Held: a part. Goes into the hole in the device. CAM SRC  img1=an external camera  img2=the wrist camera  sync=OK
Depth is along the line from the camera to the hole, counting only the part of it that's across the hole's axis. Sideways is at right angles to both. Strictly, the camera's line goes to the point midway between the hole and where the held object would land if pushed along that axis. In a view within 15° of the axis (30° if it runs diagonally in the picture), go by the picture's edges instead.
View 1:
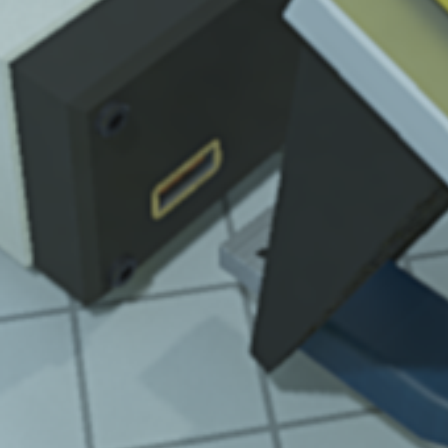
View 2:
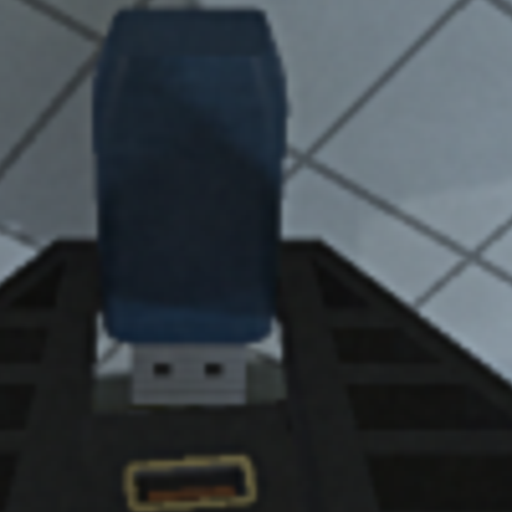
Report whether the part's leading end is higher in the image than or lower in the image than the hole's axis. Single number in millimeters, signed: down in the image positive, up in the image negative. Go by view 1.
1.6

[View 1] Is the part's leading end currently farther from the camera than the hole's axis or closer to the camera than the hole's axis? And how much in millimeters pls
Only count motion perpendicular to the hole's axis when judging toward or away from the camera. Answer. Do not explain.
farther, 2.6 mm

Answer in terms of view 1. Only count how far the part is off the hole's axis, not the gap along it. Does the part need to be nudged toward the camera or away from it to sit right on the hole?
Toward it
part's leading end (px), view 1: (245,233)
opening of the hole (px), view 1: (186,179)
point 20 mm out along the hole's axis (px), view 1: (287,249)
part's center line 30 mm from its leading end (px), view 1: (405,346)
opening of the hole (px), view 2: (190,483)
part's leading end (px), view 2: (188,390)
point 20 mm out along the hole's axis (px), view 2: (191,359)
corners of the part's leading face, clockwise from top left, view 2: (132,375), (243,375), (245,406), (131,406)
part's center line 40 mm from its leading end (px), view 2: (189,85)
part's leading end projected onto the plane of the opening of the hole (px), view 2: (188,461)
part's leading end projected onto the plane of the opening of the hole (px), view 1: (186,192)

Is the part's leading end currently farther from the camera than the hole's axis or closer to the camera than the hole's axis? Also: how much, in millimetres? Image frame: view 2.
farther, 3.0 mm

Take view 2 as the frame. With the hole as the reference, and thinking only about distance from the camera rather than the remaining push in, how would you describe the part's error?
Further from the camera than the target
